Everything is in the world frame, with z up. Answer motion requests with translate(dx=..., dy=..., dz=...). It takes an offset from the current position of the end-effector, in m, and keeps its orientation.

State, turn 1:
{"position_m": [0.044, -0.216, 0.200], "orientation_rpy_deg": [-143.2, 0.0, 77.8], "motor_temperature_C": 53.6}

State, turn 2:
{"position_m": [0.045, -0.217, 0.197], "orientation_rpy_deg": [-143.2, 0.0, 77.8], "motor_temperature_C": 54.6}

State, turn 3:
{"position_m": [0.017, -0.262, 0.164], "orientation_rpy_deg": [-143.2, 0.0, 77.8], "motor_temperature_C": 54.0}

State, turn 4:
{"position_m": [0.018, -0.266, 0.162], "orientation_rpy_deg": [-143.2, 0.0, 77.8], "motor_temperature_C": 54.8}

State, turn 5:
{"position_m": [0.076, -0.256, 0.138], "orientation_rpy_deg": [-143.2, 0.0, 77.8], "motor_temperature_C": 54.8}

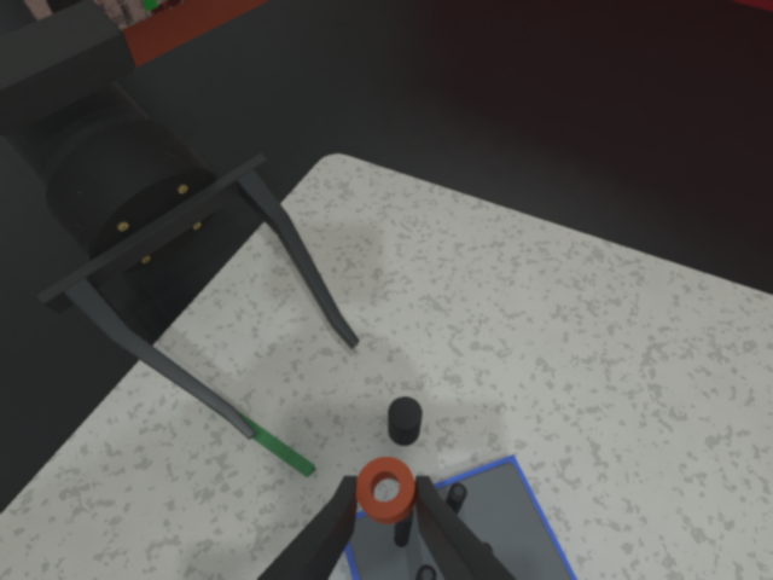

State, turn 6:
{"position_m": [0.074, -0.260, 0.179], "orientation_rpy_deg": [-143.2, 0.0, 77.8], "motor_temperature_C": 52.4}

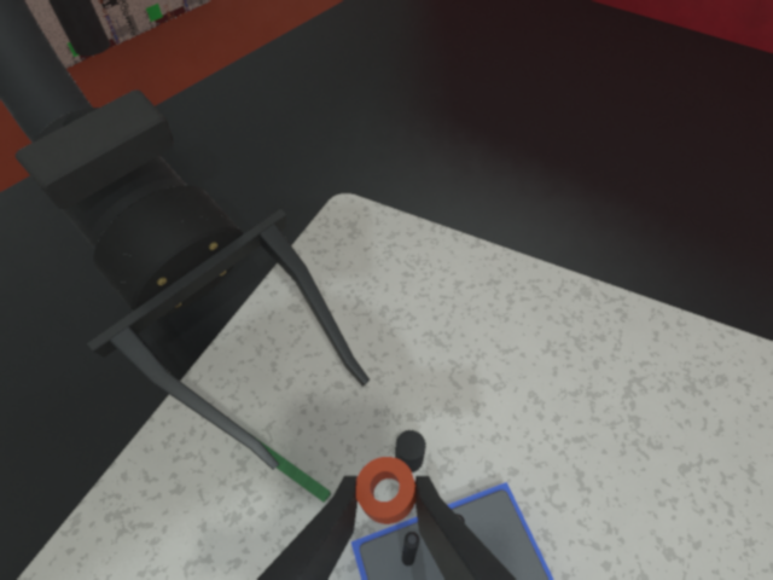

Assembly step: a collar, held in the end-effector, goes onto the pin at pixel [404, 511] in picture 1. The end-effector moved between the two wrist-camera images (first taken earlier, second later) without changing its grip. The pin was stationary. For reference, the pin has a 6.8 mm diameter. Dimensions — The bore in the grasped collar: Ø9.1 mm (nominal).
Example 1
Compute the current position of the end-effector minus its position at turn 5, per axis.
[-0.002, -0.004, 0.041]

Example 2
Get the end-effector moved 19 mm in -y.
translate(dx=0.000, dy=-0.019, dz=0.000)

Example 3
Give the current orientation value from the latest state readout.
[-143.2, 0.0, 77.8]
